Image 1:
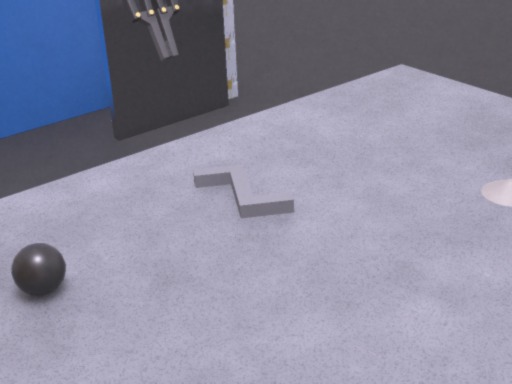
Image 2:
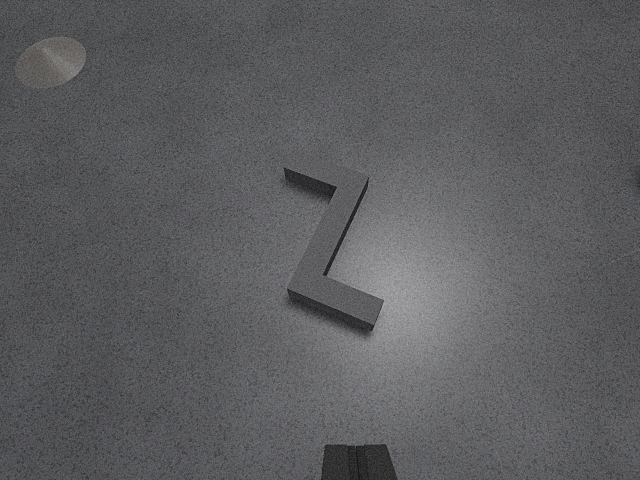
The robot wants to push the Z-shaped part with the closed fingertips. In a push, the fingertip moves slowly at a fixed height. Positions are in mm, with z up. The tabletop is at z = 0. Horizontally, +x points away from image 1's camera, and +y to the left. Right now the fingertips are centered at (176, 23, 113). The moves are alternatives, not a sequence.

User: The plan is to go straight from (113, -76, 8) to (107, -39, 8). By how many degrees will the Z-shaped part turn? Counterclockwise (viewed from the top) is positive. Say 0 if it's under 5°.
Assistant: 20

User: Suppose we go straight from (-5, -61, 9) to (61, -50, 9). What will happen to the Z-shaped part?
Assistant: It slides along with almost no turn.

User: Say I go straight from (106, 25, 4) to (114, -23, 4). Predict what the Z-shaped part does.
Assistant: It slides, and turns clockwise by about 20° (seen from above).

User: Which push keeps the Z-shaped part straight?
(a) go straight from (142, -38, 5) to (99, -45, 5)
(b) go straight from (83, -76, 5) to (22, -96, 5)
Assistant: (a)
